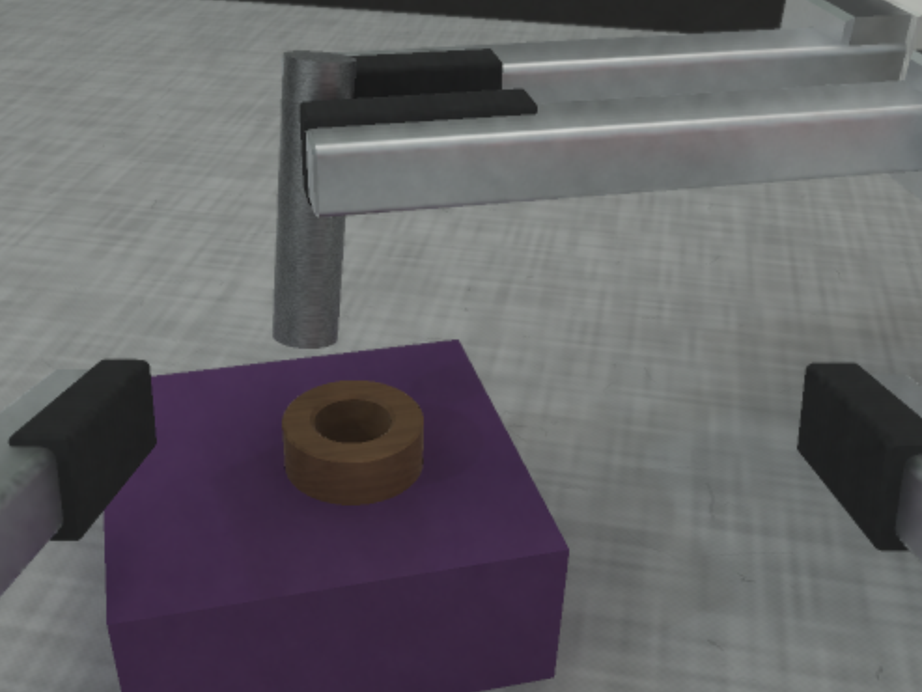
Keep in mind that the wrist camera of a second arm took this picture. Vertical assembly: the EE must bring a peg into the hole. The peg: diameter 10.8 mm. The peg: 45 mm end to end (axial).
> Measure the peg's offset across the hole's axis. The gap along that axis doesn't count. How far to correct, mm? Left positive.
-7 mm
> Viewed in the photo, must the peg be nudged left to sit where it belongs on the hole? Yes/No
No
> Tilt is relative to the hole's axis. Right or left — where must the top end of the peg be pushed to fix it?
It must be pushed to the left.
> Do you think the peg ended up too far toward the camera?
No
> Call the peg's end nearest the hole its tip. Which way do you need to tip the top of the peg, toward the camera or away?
toward
